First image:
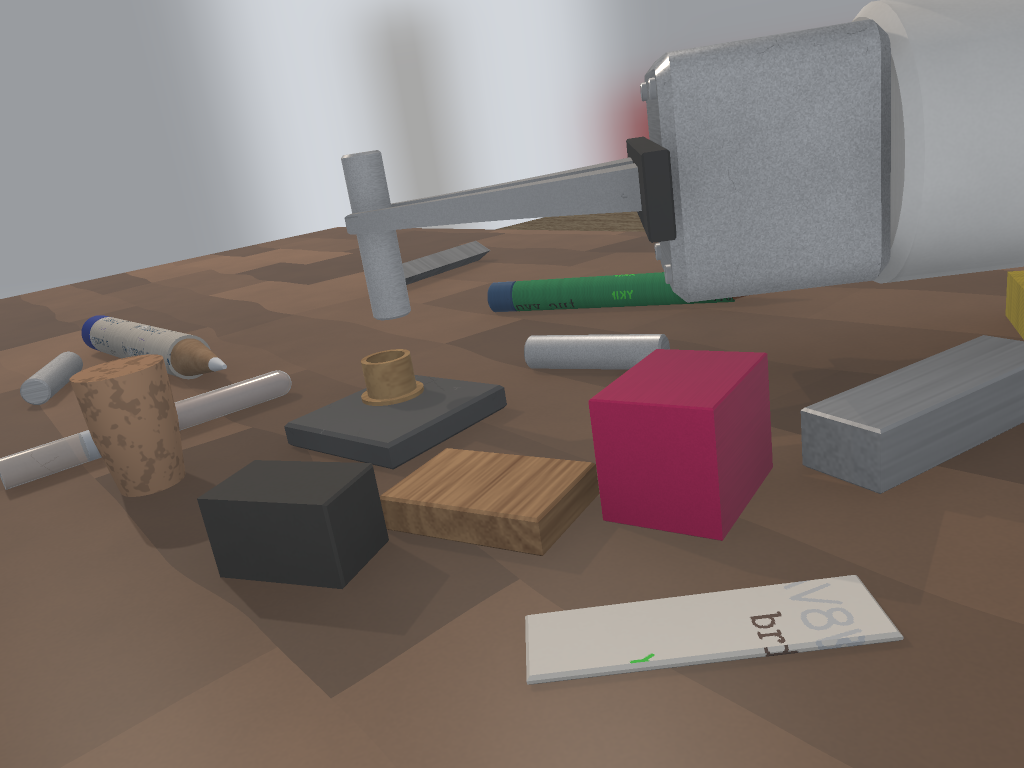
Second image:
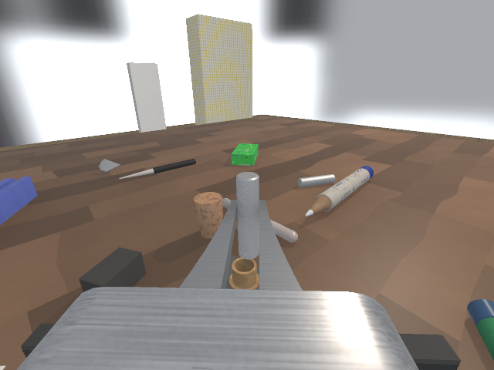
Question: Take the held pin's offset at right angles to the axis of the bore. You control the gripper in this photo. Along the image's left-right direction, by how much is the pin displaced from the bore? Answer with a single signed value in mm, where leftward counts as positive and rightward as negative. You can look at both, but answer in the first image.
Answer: -4.4 mm

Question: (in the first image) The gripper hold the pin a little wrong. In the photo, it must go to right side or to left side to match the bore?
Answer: Left side

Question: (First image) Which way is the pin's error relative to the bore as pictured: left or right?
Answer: Right

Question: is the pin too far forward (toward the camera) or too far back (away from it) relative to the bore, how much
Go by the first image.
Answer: too far back, 1.7 mm

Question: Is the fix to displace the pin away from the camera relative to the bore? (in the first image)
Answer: No

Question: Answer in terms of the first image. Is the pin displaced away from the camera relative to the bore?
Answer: Yes
